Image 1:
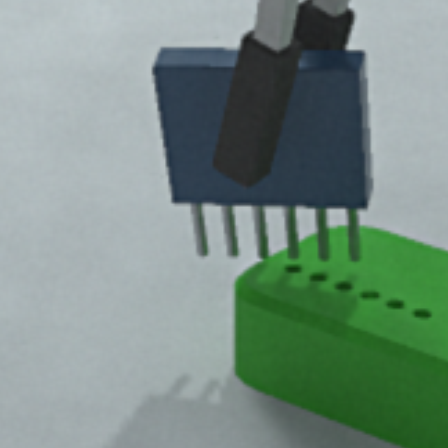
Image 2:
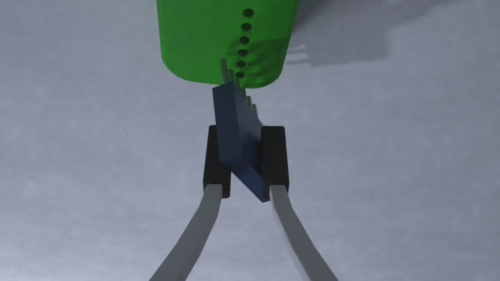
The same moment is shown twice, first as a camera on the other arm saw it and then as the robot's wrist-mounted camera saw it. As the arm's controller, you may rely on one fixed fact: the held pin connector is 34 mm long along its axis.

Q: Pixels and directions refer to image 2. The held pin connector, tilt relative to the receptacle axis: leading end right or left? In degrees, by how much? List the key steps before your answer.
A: Leading end at [239, 84]
30 mm back along its center line: [251, 169]
If it were straight, that would be at [230, 169]
The difference has a component of 21.1 px right
At about 3.59 px/mm, that's 21.1 / 3.59 = 5.9 mm
Its tail end leans asin(5.9 / 30) = 11° that way, so its leading end points left
So: 11 deg left

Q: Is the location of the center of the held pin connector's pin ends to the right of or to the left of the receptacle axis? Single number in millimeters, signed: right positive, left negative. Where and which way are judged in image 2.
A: -0.2

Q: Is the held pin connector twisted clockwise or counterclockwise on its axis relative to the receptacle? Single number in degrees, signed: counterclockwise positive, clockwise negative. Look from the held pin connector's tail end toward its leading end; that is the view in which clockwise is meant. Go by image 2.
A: 27

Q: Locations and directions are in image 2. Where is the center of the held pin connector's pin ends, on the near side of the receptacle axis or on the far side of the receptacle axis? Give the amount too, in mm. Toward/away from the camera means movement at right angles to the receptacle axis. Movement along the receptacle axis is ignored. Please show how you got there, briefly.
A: Image 2: leading end at [239, 84], receptacle at [244, 47]
Image 1: leading end at [278, 256], receptacle at [356, 290]
Let g be the gap along the axis, d the offset away from image 2's camera, and s the offset to the right in image 2
s ≈ -0.2 mm
In image 2 it looks 11.7 mm out along the axis: 0.73 g + 0.69 d = 11.7
In image 1 it looks -13.0 mm across the axis (right is positive): -0.84 d - 0.55 s = -13.0
Solving: g = 1.3 mm, d = 15.6 mm
So: 15.6 mm to the far side

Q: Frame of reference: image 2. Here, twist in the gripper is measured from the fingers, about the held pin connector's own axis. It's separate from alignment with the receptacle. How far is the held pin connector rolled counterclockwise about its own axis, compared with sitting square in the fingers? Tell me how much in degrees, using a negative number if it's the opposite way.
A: 22
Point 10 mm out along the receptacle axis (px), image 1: [359, 230]
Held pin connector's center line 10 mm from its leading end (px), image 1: [273, 201]
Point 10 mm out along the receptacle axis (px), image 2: [241, 74]
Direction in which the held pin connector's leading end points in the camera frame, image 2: [-0.12, -0.85, 0.52]
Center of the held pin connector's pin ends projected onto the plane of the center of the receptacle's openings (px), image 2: [239, 81]
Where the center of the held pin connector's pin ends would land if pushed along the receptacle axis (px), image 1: [278, 263]

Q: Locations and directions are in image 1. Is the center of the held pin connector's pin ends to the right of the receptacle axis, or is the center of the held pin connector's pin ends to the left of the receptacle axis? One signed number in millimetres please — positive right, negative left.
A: -12.8

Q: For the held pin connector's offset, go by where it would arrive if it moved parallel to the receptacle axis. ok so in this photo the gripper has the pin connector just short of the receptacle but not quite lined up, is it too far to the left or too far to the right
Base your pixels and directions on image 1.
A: too far to the left

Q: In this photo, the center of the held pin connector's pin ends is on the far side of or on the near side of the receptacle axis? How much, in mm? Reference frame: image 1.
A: 9.1 mm to the far side
